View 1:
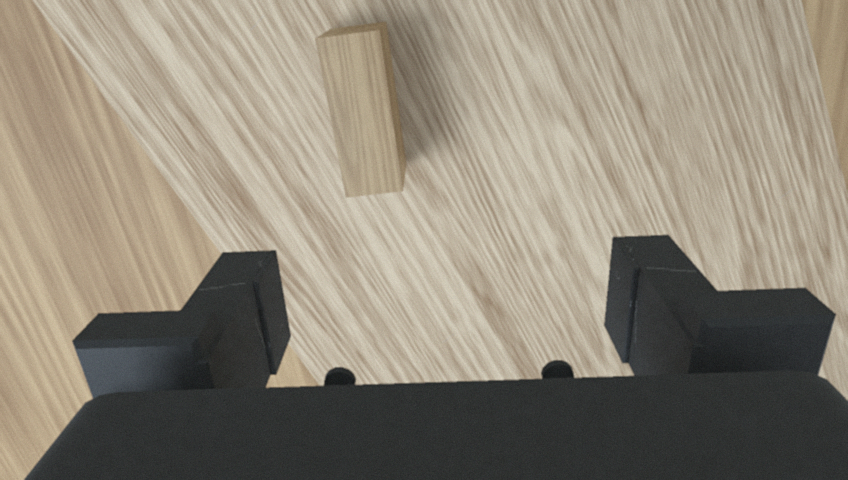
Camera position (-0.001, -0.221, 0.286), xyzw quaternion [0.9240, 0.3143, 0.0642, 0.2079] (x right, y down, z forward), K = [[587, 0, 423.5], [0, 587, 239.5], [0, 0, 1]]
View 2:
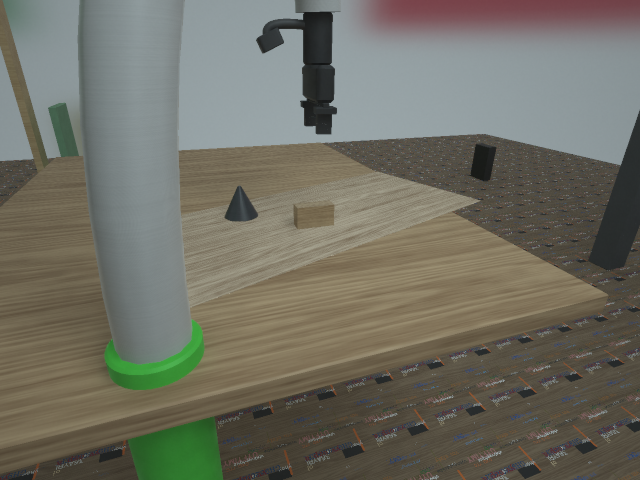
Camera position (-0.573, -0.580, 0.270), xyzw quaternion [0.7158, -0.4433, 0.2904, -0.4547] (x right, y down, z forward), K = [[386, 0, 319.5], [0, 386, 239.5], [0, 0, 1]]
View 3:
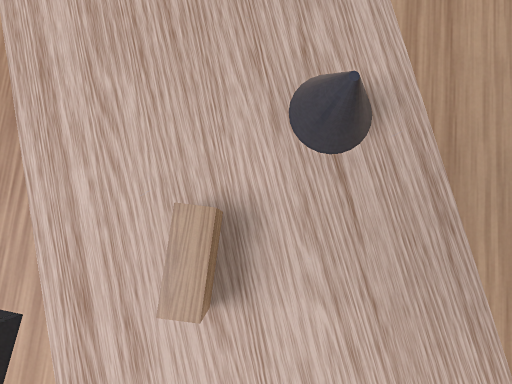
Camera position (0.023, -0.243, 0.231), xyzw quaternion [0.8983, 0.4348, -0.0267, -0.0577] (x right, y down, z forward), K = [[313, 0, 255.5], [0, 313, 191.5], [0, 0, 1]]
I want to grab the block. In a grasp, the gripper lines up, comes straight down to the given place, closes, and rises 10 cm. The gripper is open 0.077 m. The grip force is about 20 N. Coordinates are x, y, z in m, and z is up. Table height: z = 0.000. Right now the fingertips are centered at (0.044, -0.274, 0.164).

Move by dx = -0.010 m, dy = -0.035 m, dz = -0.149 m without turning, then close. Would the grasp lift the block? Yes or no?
Yes

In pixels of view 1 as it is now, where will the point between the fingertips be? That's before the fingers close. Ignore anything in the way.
(377, 172)

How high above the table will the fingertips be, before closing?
0.015 m
